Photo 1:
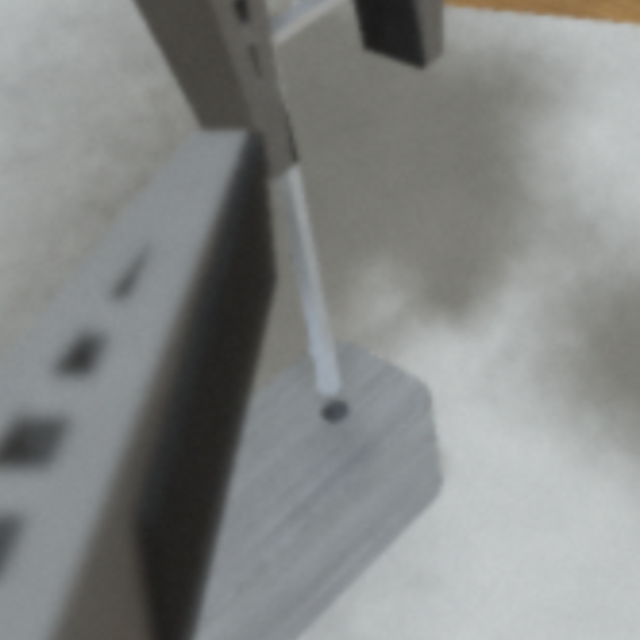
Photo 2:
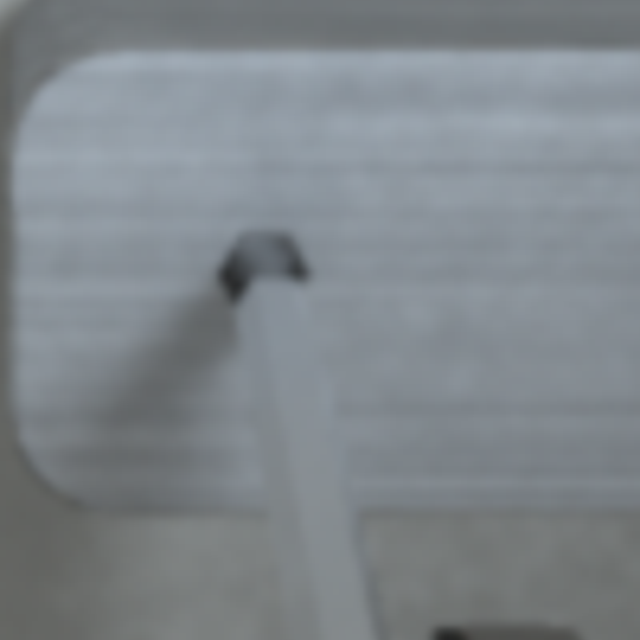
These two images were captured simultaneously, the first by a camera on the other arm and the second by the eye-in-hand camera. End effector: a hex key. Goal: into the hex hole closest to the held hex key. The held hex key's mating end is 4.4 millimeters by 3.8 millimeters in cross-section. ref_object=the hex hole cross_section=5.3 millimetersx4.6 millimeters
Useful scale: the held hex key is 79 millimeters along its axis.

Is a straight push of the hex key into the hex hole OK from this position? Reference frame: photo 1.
Yes. It's lined up and straight, so push it straight in.
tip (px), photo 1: (329, 388)
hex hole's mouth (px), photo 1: (334, 411)
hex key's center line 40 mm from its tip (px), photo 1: (296, 222)
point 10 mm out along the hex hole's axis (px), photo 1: (327, 373)
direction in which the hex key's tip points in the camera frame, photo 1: [0.06, 0.78, 0.62]
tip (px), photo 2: (272, 307)
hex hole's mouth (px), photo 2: (264, 274)
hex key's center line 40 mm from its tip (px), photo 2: (331, 597)
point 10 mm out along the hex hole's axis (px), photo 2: (274, 331)
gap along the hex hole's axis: 6 mm
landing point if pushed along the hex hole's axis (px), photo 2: (266, 273)
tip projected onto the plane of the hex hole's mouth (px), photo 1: (334, 412)
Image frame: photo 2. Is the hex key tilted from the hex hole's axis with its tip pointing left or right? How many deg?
0°
